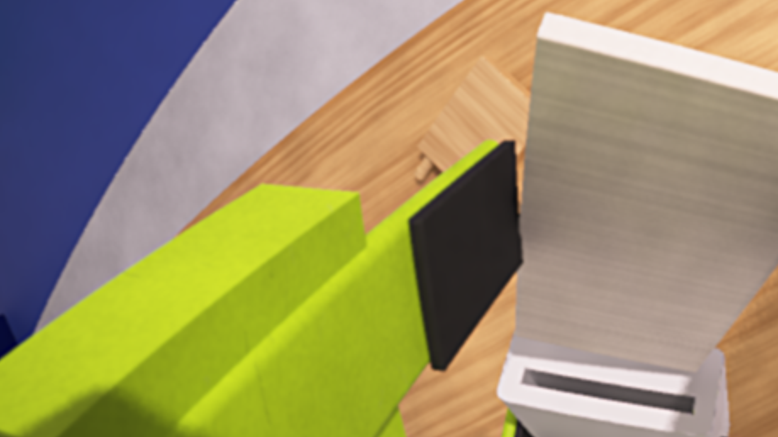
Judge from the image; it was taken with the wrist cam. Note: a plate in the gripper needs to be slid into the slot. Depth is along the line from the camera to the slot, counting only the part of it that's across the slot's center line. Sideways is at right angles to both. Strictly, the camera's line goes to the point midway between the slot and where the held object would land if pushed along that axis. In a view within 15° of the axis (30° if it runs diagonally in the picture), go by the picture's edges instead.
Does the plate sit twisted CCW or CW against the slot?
It sits twisted 4° CCW.

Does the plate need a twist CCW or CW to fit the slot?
It needs a 4° twist CW.

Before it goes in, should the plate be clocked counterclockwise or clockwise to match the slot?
clockwise

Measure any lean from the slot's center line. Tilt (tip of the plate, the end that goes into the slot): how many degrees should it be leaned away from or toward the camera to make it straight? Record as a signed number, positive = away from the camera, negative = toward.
-11°

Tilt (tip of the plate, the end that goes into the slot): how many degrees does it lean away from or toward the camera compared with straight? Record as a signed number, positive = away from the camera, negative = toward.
11°

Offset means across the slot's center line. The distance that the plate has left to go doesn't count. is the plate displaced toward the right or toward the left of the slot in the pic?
toward the right

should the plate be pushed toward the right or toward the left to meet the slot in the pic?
toward the left

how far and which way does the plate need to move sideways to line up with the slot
4.3 mm left

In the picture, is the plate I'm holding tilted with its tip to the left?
Yes

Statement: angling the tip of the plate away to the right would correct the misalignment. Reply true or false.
true

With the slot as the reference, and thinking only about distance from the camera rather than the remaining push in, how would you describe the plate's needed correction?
Closer to the camera
